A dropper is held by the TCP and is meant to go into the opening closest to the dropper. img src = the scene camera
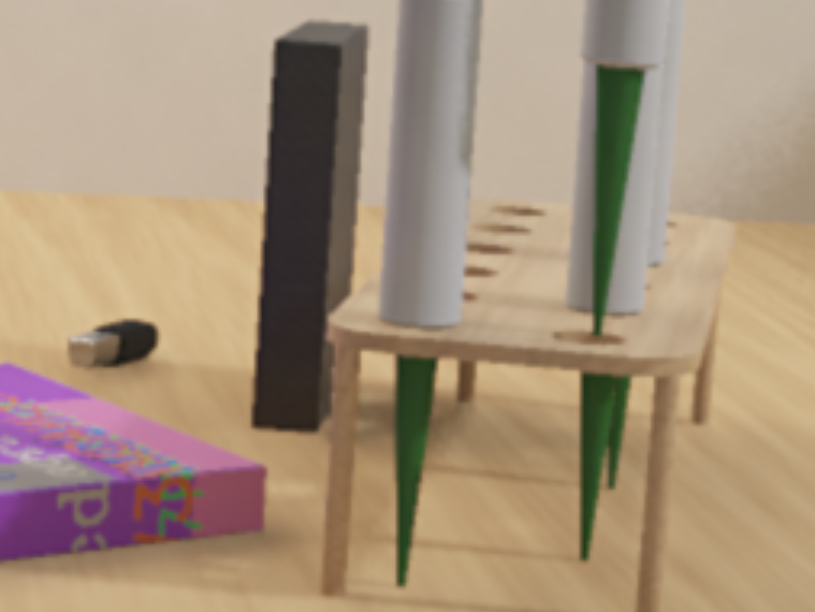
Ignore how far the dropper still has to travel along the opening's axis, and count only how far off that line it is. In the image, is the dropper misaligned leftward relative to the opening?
No
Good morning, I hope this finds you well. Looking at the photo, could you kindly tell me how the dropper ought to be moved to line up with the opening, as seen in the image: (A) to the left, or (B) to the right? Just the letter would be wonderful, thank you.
A
